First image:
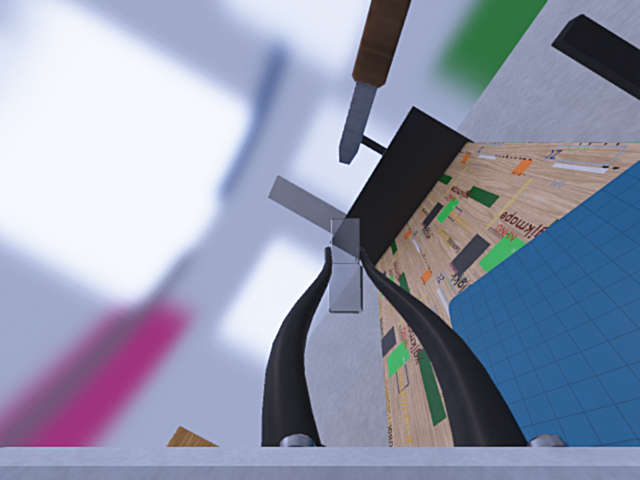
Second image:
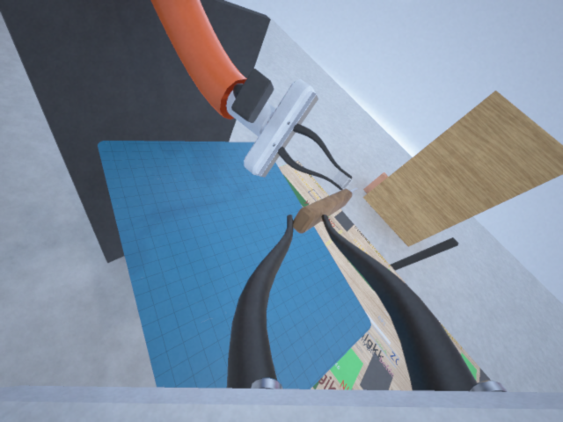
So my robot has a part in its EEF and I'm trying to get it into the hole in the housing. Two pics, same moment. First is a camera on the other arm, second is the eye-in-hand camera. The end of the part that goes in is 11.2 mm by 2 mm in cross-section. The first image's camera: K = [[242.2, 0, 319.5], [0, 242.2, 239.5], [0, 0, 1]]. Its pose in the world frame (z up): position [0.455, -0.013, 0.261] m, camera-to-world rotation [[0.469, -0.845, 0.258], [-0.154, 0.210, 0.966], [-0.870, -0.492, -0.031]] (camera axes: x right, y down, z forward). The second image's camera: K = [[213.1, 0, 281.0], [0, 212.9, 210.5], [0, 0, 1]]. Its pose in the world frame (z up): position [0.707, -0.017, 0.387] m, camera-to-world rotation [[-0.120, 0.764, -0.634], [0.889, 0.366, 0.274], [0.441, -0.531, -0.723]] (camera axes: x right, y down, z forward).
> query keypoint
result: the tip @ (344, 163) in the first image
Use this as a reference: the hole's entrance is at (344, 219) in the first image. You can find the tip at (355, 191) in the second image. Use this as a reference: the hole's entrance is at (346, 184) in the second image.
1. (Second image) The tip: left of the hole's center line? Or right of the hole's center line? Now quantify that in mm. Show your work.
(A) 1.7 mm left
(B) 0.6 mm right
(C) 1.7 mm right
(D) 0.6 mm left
Tip at (355, 191), hole at (346, 184)
Gap along the axis ≈ 32.1 mm
Pushed straight in, it lands at (348, 184)
Its miss has a component of 1.4 px right
Scale that way ≈ 0.82 px/mm
Offset = 1.4 / 0.82 = 1.7 mm
Final answer: C
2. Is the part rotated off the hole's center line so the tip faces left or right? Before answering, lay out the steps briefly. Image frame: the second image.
Tip at (355, 191)
50 mm back along its center line: (341, 199)
If it were straight, that would be at (372, 205)
The difference has a component of 29.4 px left
At about 1.15 px/mm, that's 29.4 / 1.15 = 25.6 mm
Its back end leans asin(25.6 / 50) = 31° that way, so its tip points right
Final answer: Right
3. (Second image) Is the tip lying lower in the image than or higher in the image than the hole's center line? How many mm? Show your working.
Tip at (355, 191), hole at (346, 184)
Gap along the axis ≈ 32.1 mm
Pushed straight in, it lands at (348, 184)
Its miss has a component of 0.9 px down in the image
Scale that way ≈ 0.81 px/mm
Offset = 0.9 / 0.81 = 1.1 mm
Final answer: Lower, 1.1 mm
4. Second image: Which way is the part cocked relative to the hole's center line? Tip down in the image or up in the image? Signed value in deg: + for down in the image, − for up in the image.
+3
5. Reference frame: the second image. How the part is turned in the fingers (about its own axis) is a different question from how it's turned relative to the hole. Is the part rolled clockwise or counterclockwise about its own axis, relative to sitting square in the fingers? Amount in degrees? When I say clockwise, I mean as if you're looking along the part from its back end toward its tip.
Clockwise, 32°
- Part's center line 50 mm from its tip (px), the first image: (373, 60)
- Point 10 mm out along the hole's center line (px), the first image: (344, 201)
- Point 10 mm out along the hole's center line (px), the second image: (349, 185)
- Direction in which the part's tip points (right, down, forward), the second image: [0.55, -0.22, 0.81]
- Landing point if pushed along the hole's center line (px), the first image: (344, 219)
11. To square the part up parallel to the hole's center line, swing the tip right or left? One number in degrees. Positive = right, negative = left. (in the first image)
+17
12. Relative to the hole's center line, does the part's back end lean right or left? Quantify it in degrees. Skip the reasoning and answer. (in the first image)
Right, 17°
